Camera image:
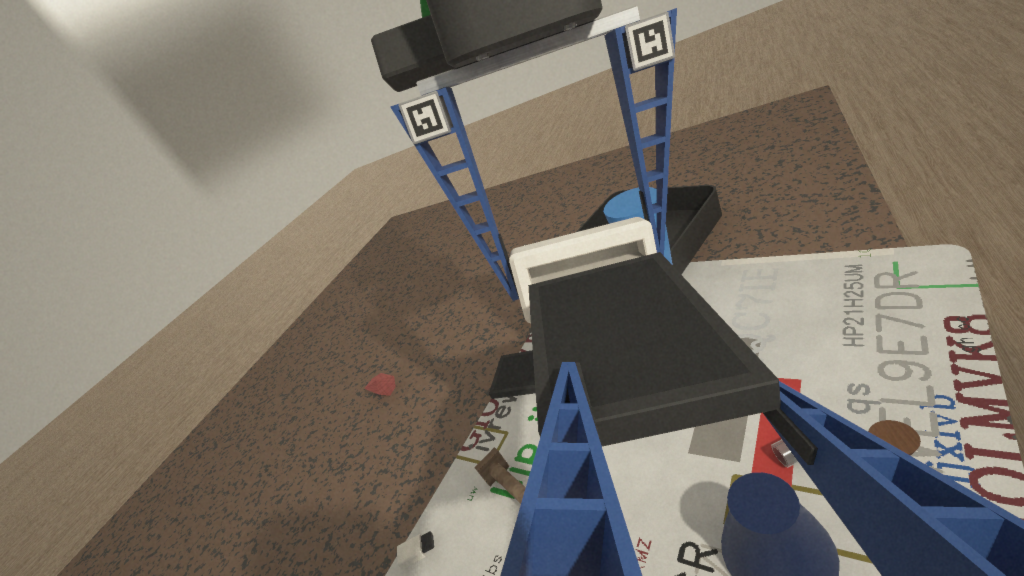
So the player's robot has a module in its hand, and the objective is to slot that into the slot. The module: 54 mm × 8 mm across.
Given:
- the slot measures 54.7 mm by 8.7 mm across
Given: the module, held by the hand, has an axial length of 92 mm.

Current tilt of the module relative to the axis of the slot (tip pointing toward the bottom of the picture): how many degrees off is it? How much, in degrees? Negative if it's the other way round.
-7

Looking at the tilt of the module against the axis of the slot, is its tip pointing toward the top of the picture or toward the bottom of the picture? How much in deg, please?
7° up

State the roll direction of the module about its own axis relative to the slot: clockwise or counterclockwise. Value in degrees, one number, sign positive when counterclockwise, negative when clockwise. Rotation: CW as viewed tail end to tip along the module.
0

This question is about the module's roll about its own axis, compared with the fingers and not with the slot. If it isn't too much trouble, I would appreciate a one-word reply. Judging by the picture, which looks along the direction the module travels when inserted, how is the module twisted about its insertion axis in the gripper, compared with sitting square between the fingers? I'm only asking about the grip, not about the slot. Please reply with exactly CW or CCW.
CCW

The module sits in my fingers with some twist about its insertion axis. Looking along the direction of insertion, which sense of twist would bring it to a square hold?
Clockwise
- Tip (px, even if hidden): (594,277)
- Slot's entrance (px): (586,263)
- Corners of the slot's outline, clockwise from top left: (527,269), (643,239), (646,257), (531,286)
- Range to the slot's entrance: 22.3 cm
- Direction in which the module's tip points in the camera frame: [0.01, -0.37, 0.93]
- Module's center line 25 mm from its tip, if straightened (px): (604,293)
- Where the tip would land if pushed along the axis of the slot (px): (586,262)
